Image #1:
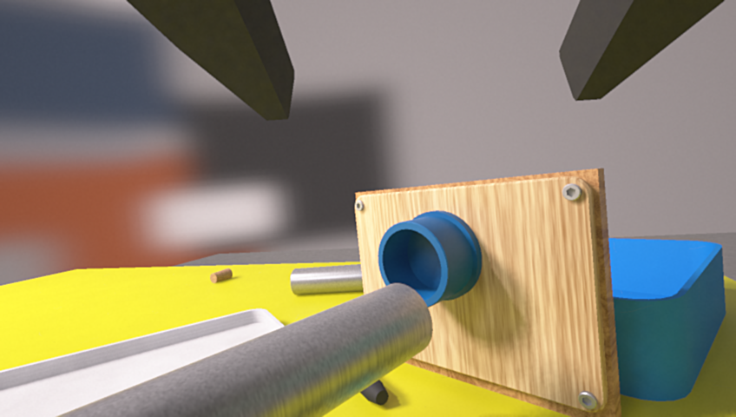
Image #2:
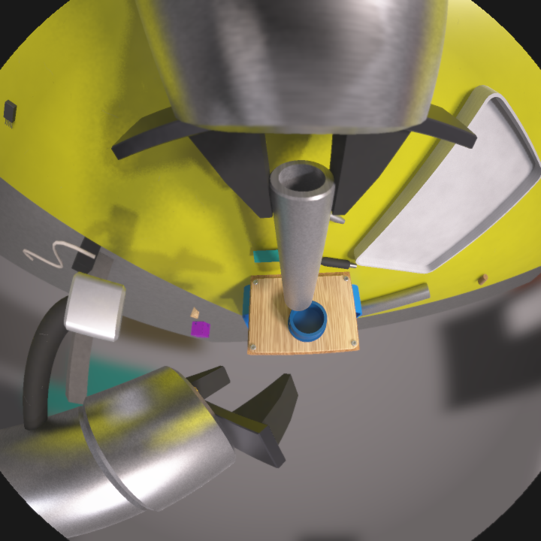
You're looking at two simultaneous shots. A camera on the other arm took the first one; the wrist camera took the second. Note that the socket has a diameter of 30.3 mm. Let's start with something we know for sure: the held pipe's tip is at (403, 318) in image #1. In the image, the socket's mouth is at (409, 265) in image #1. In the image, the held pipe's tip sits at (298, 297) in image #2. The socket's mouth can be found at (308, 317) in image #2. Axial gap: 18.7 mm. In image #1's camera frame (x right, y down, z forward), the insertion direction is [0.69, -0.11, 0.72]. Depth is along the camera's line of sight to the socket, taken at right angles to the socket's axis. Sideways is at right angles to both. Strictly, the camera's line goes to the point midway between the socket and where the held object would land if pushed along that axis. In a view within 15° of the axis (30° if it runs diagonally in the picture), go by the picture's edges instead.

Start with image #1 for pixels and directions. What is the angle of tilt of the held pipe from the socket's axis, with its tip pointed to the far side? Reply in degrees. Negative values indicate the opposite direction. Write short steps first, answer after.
If it were straight, the held pipe would be seen about 44° from end-on
It's seen about 44° from end-on
Its tail end leans 44 - 44 = 0°
=> 0

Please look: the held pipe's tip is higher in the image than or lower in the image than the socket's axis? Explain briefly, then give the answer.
Tip at (403, 318), socket at (409, 265)
Gap along the axis ≈ 18.7 mm
Pushed straight in, it lands at (432, 302)
Its miss has a component of 43.5 px toward the bottom of the picture
Scale that way ≈ 2.55 px/mm
Offset = 43.5 / 2.55 = 17.1 mm
=> Lower

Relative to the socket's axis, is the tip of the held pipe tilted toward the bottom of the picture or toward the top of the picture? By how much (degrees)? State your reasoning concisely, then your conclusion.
Tip at (403, 318)
50 mm back along its center line: (284, 379)
If it were straight, that would be at (284, 379)
The difference has a component of 0.0 px toward the bottom of the picture
At about 4.05 px/mm, that's 0.0 / 4.05 = 0.0 mm
Its tail end leans asin(0.0 / 50) = 0° that way
=> 0°

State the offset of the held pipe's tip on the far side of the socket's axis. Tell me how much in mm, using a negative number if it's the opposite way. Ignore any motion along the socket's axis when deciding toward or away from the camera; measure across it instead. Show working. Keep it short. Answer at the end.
Image #1: tip at (403, 318), socket at (409, 265)
Image #2: tip at (298, 297), socket at (308, 317)
Let g be the gap along the axis, d the offset away from image #1's camera, and s the offset downward in image #1
s ≈ 17.0 mm
In image #1 it looks 8.8 mm out along the axis: 0.65 g + 0.76 d - 0.07 s = 8.8
In image #2 it looks -13.4 mm across the axis (right is positive): 0.75 d - 0.66 s = -13.4
Solving: g = 18.8 mm, d = -2.9 mm
=> -2.9
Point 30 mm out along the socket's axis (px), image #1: (358, 283)
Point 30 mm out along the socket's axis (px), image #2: (311, 308)
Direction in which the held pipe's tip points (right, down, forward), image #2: [0.10, 0.46, 0.88]
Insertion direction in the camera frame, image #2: [0.10, 0.46, 0.88]
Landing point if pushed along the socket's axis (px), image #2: (297, 304)
